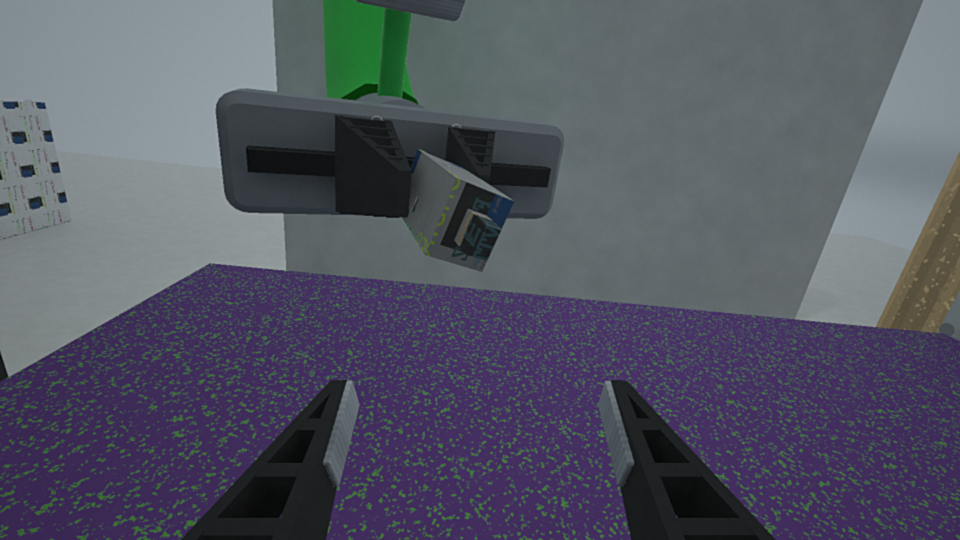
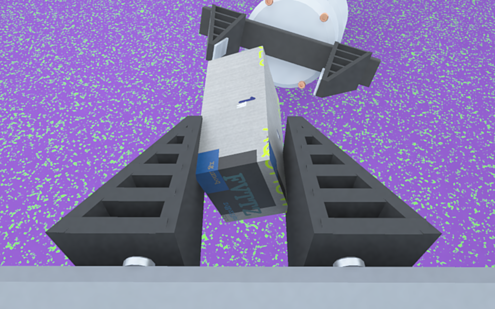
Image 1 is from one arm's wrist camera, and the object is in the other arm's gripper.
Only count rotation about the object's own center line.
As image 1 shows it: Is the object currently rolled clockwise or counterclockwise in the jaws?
clockwise
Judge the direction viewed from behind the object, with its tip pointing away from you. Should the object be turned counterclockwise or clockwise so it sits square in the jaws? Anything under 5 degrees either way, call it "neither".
clockwise
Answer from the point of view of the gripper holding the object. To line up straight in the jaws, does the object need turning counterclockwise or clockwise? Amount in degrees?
18 degrees clockwise
